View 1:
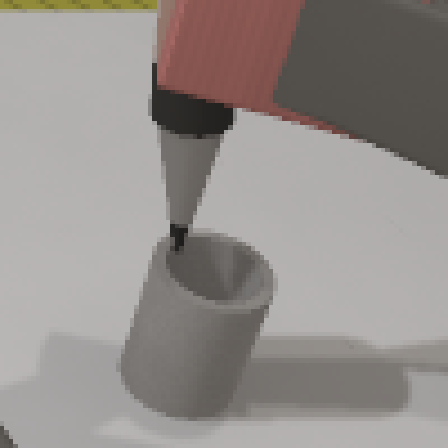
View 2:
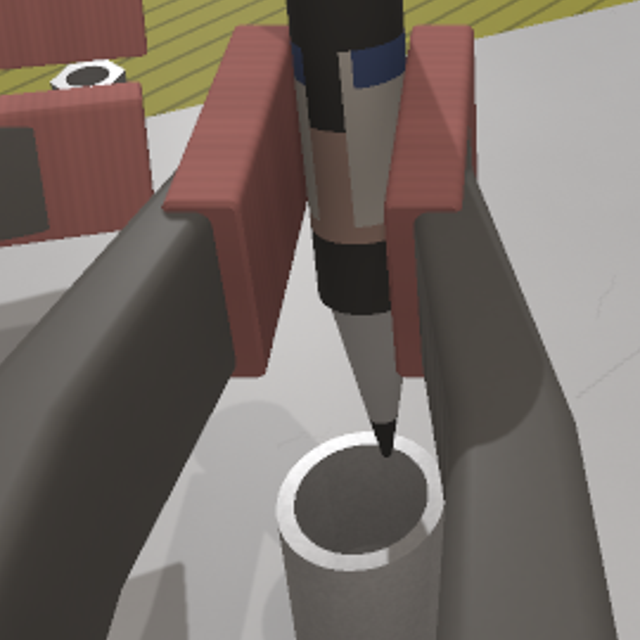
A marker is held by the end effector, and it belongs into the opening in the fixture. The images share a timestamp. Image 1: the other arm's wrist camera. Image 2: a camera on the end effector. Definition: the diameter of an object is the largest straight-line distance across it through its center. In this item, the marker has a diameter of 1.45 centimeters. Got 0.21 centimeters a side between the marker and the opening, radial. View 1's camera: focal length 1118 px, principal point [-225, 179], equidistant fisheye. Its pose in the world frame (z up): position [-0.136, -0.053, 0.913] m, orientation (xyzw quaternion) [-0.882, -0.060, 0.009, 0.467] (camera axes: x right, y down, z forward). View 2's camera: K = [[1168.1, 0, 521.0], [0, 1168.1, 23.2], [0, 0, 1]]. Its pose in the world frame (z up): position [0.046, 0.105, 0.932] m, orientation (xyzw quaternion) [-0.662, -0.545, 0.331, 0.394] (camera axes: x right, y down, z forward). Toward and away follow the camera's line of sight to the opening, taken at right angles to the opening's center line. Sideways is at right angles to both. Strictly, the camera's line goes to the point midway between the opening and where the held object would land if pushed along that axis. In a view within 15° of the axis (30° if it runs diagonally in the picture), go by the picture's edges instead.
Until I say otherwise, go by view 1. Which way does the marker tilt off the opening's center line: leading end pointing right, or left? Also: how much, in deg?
right, 7.9 degrees
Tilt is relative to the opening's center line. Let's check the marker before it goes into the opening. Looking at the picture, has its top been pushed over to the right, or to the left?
Left
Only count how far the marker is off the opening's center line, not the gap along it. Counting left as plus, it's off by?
8 mm
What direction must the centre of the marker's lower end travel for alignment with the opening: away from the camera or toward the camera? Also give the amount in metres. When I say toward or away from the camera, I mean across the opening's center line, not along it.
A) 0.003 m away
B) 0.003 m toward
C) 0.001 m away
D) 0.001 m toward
D
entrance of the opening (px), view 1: [215, 269]
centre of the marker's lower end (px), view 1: [177, 250]
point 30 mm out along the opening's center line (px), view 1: [260, 126]
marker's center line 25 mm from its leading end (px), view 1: [190, 132]
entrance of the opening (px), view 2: [361, 496]
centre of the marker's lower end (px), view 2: [386, 453]
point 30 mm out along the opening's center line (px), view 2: [344, 334]
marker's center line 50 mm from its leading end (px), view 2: [357, 142]
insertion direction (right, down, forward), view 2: [0.01, 0.88, 0.47]
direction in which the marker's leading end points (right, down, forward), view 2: [0.04, 0.94, 0.34]
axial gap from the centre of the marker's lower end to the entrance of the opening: 0.000 m
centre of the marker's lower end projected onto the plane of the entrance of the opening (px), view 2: [387, 455]
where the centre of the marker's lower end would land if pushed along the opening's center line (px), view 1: [176, 251]
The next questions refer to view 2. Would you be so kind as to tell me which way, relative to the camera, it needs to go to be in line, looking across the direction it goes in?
Toward the camera
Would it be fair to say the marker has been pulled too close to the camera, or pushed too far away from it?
pushed
